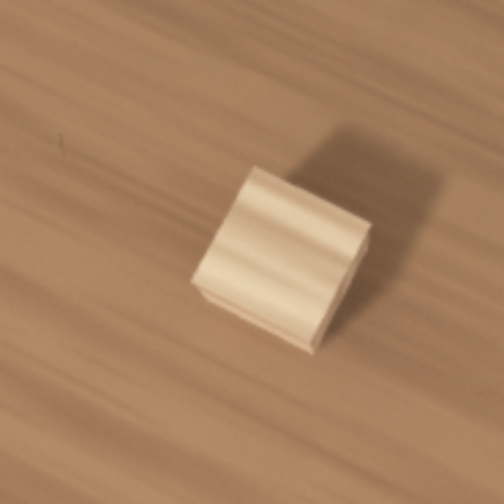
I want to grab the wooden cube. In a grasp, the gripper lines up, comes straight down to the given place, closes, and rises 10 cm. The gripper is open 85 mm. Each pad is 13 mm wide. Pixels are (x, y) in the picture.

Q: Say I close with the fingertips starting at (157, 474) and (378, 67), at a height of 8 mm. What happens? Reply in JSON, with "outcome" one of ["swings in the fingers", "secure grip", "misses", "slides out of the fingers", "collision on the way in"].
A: {"outcome": "secure grip"}
